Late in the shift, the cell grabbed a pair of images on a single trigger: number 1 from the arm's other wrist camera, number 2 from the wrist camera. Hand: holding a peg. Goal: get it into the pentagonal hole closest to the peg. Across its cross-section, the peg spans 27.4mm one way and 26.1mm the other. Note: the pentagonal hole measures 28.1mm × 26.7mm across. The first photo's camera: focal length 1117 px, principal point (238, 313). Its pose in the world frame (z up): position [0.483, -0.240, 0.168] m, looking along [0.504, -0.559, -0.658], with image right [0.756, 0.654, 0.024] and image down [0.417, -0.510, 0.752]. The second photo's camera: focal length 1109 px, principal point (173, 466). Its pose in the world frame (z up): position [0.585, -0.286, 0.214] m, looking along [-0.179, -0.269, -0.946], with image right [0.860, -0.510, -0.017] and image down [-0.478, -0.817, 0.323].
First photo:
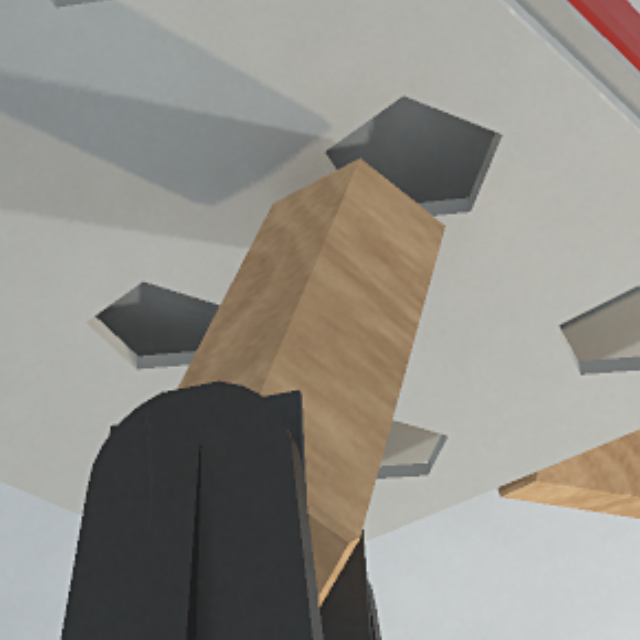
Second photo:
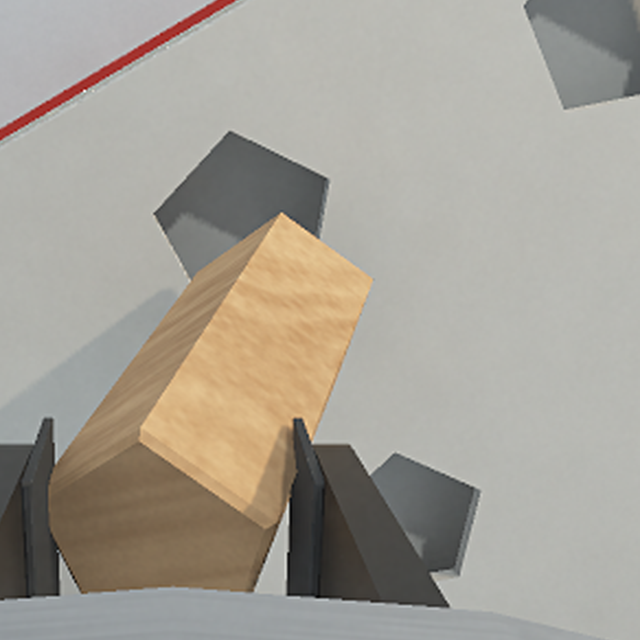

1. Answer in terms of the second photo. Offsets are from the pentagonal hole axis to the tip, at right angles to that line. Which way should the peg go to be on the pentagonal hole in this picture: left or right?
left
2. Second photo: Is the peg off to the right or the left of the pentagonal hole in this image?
The right
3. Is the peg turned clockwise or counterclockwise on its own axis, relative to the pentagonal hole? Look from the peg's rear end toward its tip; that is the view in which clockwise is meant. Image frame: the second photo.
clockwise
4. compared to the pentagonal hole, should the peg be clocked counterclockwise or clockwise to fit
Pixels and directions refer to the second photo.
counterclockwise
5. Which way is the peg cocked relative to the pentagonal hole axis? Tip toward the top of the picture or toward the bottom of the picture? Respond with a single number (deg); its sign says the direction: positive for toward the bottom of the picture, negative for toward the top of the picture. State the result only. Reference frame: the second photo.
-9
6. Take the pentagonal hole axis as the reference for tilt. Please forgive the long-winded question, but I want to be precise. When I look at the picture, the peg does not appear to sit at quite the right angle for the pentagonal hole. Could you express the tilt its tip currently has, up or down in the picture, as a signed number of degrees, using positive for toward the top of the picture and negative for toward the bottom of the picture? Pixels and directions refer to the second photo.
+9°
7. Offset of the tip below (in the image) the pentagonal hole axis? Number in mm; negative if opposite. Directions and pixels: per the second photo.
10.2
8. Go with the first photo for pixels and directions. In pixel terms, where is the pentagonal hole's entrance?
(411, 166)
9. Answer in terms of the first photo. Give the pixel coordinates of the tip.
(357, 235)
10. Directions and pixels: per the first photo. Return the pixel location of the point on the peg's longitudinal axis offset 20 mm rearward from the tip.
(329, 307)
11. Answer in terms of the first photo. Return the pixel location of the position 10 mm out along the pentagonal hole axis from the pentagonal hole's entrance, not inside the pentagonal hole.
(415, 214)
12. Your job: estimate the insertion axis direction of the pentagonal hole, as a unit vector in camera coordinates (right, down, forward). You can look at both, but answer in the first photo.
[0.04, -0.79, 0.61]
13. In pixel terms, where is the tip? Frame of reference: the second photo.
(285, 300)
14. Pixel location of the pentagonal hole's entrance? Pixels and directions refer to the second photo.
(245, 225)
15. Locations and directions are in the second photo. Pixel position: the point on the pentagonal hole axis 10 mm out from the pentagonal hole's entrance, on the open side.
(251, 239)
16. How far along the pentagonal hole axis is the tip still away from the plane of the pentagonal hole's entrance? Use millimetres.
6.8 mm
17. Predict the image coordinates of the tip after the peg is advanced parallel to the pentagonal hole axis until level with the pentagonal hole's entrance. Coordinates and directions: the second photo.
(280, 289)
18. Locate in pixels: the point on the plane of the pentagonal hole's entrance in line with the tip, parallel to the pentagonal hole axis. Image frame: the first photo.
(356, 204)
